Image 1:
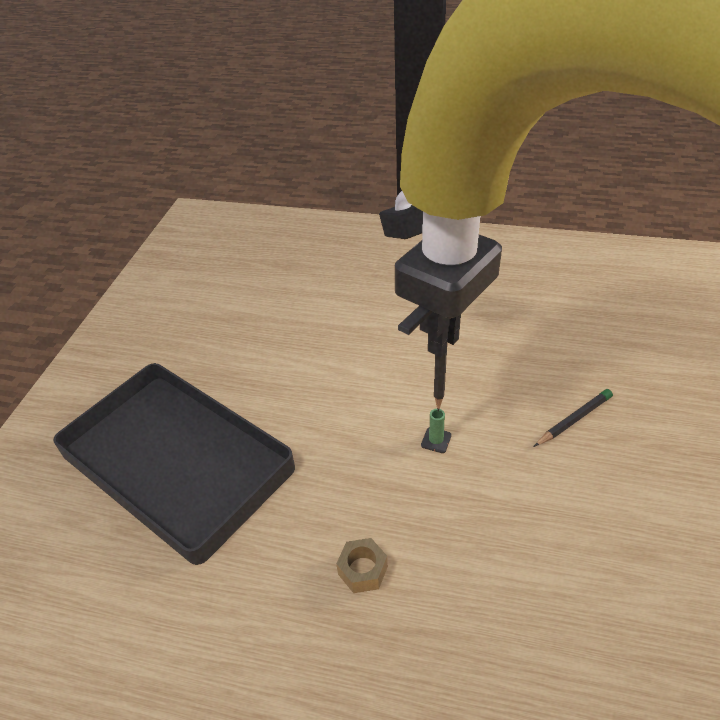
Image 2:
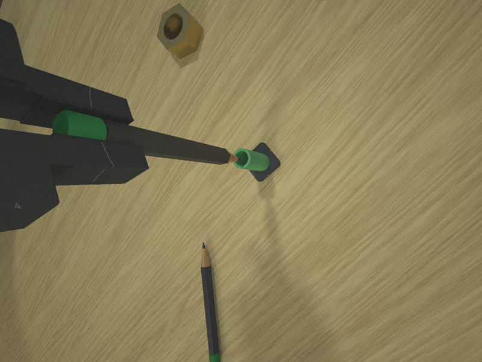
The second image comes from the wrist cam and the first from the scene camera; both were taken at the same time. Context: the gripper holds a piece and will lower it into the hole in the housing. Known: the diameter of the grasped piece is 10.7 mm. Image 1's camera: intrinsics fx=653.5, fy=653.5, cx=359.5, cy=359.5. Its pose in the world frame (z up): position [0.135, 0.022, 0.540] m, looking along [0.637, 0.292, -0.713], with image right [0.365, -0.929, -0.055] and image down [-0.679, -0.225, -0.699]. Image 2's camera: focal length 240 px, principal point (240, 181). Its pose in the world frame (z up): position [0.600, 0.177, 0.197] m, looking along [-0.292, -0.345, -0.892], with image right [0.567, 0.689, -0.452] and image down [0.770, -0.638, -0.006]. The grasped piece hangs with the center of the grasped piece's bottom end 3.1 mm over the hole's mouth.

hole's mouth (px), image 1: (437, 414)
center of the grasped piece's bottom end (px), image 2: (239, 159)
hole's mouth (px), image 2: (241, 158)
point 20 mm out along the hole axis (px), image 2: (227, 155)
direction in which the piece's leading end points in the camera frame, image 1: [0.05, 0.70, 0.71]
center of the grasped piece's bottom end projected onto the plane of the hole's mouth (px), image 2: (241, 160)
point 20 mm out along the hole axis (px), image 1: (438, 400)
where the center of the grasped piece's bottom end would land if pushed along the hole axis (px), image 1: (438, 413)
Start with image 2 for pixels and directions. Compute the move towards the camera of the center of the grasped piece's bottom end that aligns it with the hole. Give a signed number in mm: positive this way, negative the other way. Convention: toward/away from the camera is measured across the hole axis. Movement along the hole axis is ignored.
-0.8
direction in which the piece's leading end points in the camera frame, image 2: [0.45, 0.00, 0.89]
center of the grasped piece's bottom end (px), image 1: (438, 411)
